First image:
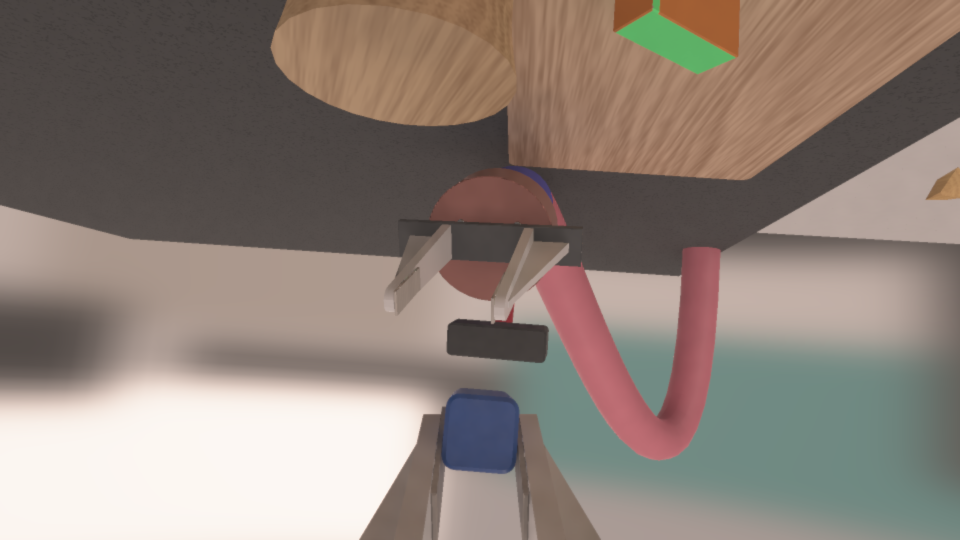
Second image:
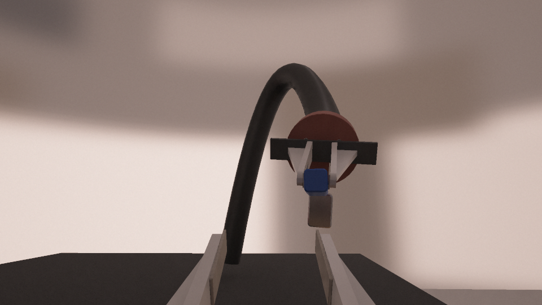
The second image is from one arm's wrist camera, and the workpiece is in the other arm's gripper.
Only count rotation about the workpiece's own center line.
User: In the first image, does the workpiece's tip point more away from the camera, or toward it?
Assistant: away
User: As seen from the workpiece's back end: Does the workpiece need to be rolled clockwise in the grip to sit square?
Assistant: no
